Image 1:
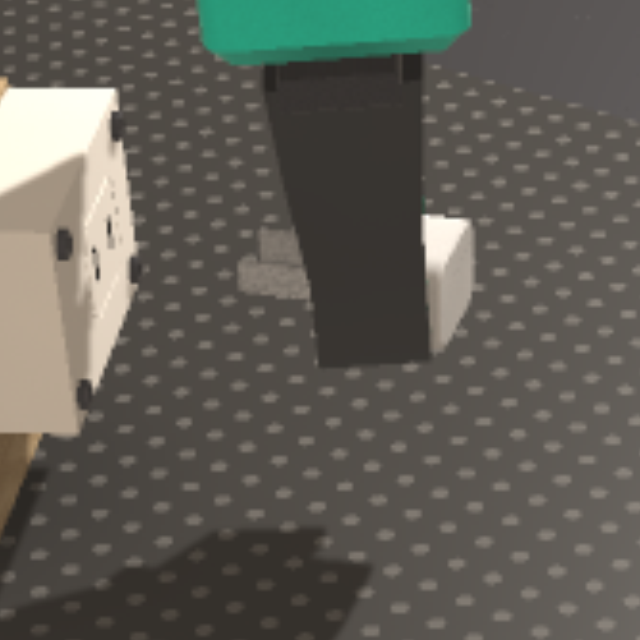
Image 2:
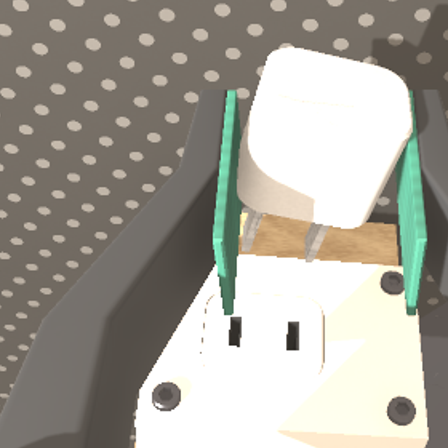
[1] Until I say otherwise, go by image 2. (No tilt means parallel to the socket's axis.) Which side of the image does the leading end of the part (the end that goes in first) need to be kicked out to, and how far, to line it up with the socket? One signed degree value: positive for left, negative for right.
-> -9°
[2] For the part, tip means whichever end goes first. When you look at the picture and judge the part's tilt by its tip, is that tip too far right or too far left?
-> The tip is too far left.
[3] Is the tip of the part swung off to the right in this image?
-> No.
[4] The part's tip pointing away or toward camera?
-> toward
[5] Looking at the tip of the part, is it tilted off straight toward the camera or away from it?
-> Toward
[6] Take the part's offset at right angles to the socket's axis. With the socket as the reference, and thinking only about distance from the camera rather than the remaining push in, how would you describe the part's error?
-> Further from the camera than the target
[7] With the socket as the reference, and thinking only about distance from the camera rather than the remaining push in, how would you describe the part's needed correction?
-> Closer to the camera
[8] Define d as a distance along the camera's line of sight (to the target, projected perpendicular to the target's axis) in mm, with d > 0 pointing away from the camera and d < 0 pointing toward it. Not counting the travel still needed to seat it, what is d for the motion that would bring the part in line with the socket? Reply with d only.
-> -2
